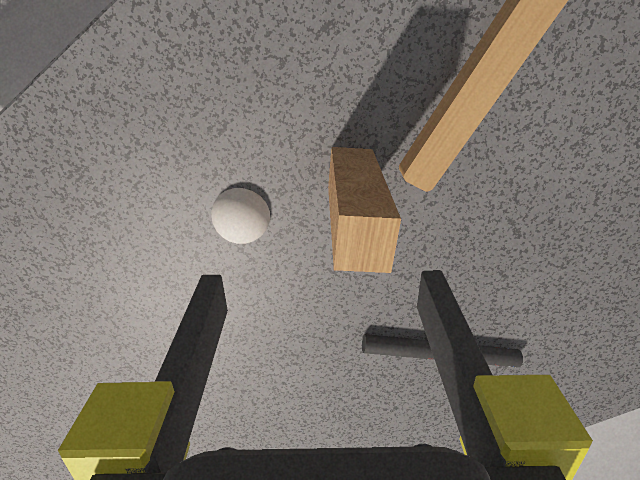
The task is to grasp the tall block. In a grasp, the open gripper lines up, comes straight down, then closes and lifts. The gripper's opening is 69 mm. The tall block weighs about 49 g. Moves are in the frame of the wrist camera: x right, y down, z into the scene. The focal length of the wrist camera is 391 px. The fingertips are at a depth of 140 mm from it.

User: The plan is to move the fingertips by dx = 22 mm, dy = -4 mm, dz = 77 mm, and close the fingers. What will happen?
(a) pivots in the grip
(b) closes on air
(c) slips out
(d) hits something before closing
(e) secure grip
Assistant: b

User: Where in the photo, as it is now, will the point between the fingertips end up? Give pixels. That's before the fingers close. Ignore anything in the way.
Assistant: (361, 264)
